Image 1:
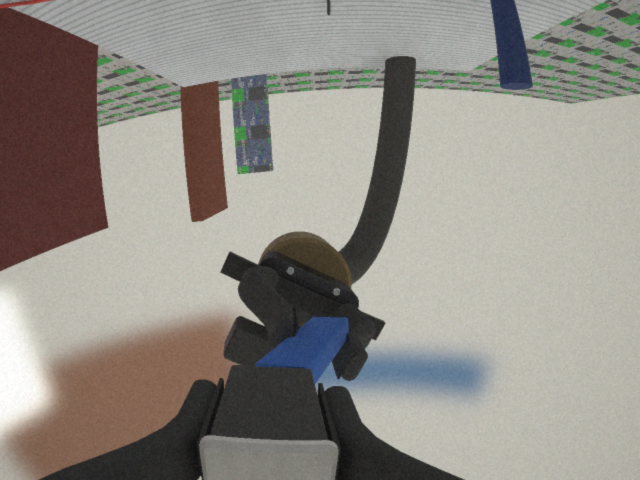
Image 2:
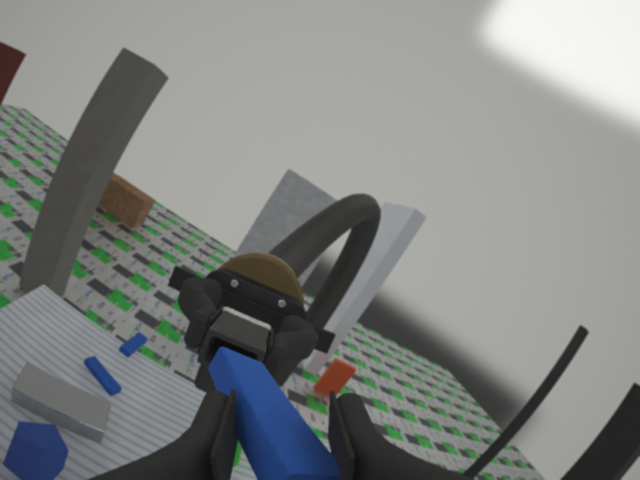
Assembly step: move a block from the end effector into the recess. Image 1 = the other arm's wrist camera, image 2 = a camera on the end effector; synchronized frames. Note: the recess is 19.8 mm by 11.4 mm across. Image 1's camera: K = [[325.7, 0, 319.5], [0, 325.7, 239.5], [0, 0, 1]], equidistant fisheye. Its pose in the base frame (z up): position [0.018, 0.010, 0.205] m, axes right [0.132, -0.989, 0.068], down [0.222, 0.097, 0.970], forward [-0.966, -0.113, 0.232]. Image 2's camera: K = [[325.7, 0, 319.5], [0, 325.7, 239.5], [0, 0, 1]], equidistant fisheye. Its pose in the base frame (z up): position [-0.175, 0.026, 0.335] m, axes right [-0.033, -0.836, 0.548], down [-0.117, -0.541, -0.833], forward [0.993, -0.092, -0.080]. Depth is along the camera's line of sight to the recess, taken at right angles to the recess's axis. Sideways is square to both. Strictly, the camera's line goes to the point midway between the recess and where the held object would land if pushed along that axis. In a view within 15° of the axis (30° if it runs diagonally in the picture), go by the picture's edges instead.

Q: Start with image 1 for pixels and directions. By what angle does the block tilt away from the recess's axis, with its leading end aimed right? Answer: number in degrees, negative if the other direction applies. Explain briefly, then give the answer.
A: Leading end at [281, 379]
50 mm back along its center line: [324, 333]
If it were straight, that would be at [280, 330]
The difference has a component of 43.3 px right
At about 2.11 px/mm, that's 43.3 / 2.11 = 20.5 mm
Its tail end leans asin(20.5 / 50) = 24° that way, so its leading end points left
Answer: -24
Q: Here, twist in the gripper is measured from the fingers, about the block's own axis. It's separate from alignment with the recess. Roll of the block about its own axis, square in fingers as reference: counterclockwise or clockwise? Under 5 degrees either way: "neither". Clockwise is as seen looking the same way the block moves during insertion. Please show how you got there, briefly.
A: Across its leading end, its midline runs from [256, 376] to [307, 381]
Square in the fingers, that would run from [258, 363] to [304, 394]
So it's rolled about 33° clockwise
Answer: Clockwise
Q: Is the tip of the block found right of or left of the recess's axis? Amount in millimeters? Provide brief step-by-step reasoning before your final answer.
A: Leading end at [281, 379], recess at [270, 389]
Gap along the axis ≈ 9.6 mm
Pushed straight in, it lands at [281, 393]
Its miss has a component of 10.4 px right
Scale that way ≈ 3.28 px/mm
Offset = 10.4 / 3.28 = 3.2 mm
Answer: Right, 3.2 mm
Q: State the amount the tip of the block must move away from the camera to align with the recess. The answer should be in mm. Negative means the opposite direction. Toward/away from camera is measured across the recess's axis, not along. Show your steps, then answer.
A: Leading end at [281, 379], recess at [270, 389]
Gap along the axis ≈ 9.6 mm
Pushed straight in, it lands at [281, 393]
Its miss has a component of 3.9 px farther from the camera
Scale that way ≈ 2.75 px/mm
Offset = 3.9 / 2.75 = 1.4 mm
Answer: -1.4
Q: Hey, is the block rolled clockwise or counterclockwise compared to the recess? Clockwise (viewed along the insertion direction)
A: Clockwise
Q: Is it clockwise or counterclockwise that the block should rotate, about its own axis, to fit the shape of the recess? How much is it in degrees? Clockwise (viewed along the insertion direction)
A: Counterclockwise, 8 degrees
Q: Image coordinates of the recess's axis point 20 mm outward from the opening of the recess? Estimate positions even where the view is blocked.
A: [272, 362]
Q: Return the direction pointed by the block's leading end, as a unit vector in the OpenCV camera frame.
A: [-0.30, 0.05, -0.95]
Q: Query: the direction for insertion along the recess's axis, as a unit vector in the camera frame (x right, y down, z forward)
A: [0.12, 0.06, -0.99]
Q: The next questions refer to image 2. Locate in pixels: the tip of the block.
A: [236, 366]
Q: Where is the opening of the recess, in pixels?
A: [230, 357]
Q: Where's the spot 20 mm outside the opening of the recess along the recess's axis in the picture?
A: [222, 377]
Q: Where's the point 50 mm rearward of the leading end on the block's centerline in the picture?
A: [293, 462]
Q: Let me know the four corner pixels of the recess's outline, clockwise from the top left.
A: [211, 334], [259, 355], [248, 379], [202, 359]
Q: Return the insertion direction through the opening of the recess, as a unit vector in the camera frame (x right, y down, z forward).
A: [-0.12, 0.02, 0.99]
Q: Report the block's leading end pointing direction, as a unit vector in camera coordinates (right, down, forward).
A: [-0.48, -0.16, 0.86]
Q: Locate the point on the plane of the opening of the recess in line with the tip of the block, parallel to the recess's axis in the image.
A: [239, 357]
